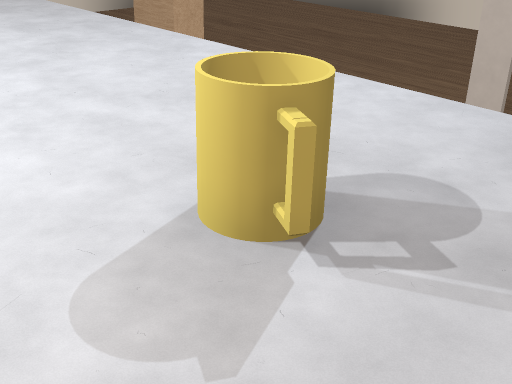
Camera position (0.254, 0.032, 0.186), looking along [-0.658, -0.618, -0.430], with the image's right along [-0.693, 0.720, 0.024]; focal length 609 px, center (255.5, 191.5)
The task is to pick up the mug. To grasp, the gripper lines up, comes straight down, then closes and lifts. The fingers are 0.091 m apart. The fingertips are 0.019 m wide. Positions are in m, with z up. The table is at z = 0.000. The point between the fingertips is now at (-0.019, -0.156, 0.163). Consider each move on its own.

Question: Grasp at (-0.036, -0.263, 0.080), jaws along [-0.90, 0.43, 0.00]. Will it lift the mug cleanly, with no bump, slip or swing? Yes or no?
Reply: No

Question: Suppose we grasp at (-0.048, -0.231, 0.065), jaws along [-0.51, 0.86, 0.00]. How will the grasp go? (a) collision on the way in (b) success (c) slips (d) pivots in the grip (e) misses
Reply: c

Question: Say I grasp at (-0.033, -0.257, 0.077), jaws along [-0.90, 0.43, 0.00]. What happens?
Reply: It slips out as the fingers close.

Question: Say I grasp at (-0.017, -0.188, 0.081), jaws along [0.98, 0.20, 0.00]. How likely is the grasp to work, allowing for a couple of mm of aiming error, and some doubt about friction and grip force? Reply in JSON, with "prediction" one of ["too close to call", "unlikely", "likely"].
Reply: {"prediction": "likely"}

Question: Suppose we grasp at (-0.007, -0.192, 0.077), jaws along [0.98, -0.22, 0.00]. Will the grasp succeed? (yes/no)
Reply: yes

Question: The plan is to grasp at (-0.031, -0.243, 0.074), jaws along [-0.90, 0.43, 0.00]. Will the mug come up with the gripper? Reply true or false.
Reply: false
